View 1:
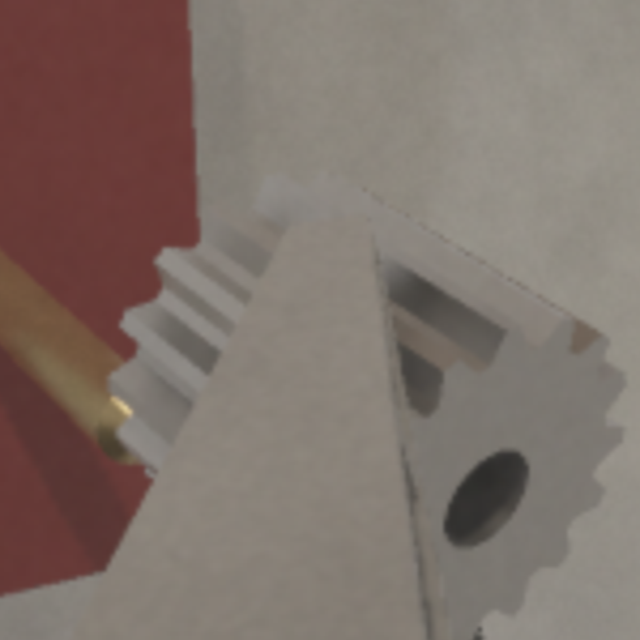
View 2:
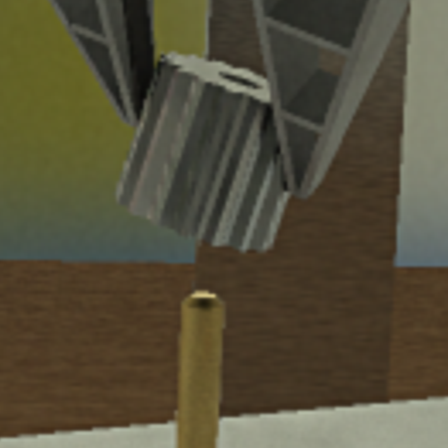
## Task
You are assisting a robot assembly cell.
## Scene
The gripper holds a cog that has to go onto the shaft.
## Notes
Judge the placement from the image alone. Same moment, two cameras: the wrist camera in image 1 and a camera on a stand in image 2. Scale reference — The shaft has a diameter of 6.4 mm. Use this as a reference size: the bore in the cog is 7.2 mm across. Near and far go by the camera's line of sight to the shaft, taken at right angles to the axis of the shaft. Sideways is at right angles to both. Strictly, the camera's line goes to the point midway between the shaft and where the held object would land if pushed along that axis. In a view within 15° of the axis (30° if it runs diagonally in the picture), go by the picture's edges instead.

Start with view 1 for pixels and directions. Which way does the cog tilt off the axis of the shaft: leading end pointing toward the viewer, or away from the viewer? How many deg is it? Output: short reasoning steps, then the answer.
If it were straight, the cog would be seen about 33° from end-on
It's seen about 49° from end-on
Its tail end leans 49 - 33 = 16° away from the viewer, so its leading end points toward the viewer
=> Toward, 16°

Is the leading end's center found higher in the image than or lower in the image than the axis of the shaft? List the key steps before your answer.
Leading end at [260, 334], shaft at [142, 432]
Gap along the axis ≈ 9.2 mm
Pushed straight on, it lands at [205, 294]
Its miss has a component of 145.7 px toward the top of the picture
Scale that way ≈ 13.18 px/mm
Offset = 145.7 / 13.18 = 11.1 mm
=> Higher
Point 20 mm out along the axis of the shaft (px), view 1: [262, 542]
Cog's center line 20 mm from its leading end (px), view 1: [451, 474]
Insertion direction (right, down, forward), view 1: [-0.51, -0.12, 0.85]
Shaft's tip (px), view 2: [203, 295]
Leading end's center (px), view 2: [193, 221]
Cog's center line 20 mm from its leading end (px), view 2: [233, 100]
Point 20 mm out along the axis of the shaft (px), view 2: [209, 165]
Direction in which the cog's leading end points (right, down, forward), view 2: [-0.33, 0.93, 0.14]
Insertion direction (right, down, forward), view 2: [-0.06, 0.99, 0.15]
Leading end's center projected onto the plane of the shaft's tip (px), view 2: [190, 279]

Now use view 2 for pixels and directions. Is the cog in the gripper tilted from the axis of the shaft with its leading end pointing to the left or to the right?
Left

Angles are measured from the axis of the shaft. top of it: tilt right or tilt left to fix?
left
